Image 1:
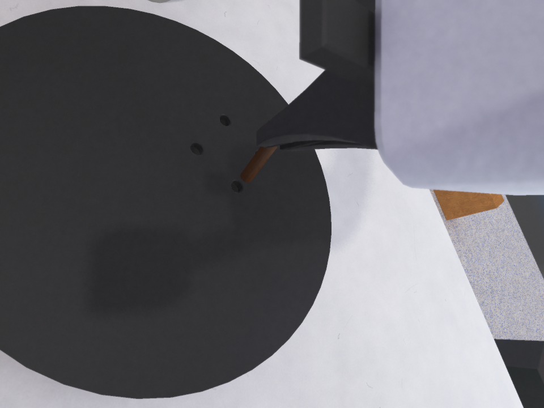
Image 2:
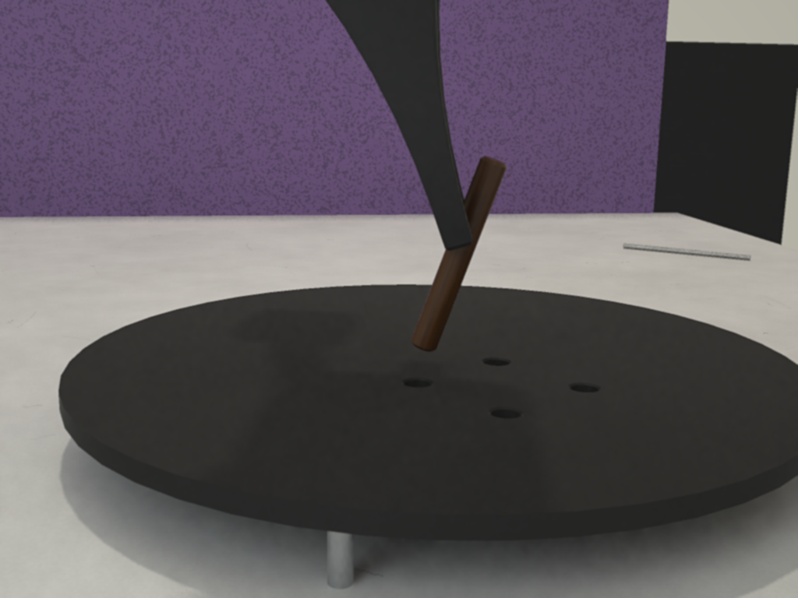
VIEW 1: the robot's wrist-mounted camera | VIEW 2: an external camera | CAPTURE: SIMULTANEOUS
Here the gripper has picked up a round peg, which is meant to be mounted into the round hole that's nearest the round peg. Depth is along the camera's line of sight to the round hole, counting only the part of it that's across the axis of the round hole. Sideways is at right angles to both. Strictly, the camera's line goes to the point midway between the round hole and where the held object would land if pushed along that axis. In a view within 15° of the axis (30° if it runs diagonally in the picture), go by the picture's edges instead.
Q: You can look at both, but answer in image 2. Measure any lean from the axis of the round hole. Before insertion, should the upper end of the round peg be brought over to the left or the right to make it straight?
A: left
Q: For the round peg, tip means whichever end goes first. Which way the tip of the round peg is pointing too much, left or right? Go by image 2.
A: It points too much to the left.
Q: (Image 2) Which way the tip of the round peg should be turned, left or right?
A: It should be turned to the right.
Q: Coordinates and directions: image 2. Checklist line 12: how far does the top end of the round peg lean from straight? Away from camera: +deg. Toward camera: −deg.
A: -3°
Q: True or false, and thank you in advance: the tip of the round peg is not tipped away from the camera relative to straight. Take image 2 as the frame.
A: False
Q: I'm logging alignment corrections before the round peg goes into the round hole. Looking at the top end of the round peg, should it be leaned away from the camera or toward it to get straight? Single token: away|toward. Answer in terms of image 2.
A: away
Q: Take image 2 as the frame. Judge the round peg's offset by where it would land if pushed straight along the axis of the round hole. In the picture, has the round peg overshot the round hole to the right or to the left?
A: It has overshot to the right.
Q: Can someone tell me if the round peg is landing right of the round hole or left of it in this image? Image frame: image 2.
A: It's landing right of it.
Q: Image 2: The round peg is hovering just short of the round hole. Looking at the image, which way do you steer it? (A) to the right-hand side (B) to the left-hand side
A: B
